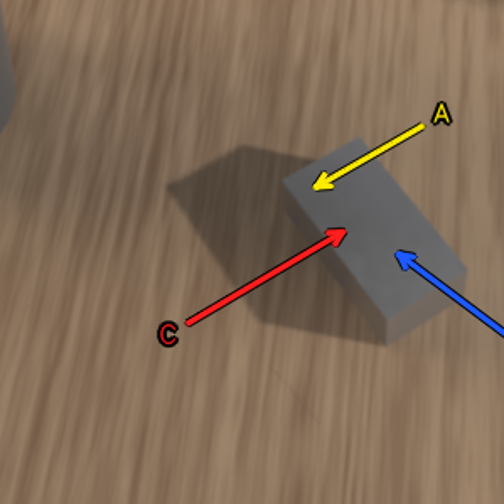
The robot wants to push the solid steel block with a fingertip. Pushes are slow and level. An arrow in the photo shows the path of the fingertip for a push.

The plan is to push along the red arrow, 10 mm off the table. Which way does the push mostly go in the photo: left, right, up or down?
right

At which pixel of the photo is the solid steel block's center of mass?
(372, 239)

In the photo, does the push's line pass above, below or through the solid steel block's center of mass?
Above it

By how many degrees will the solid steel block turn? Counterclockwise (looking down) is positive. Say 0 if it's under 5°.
-32
